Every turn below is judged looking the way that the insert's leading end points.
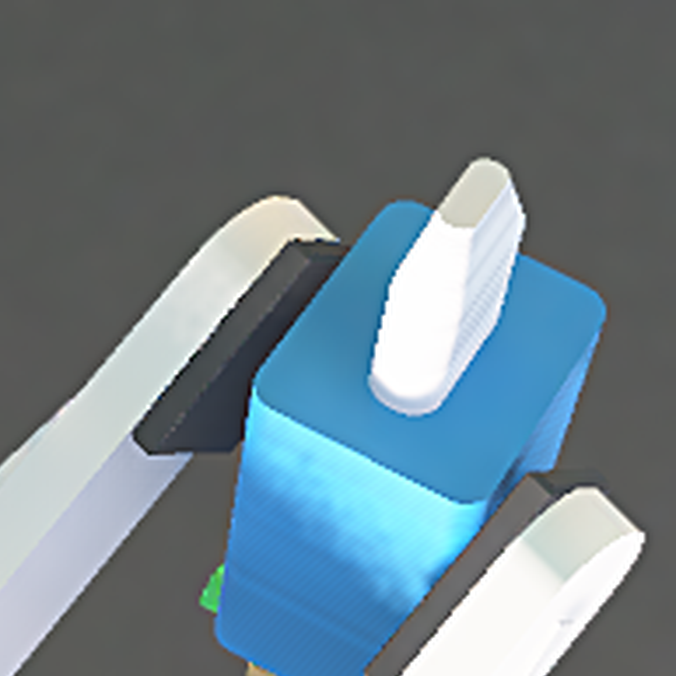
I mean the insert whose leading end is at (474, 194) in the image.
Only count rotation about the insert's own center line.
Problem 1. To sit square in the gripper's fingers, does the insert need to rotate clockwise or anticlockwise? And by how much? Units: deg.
anticlockwise, 18°
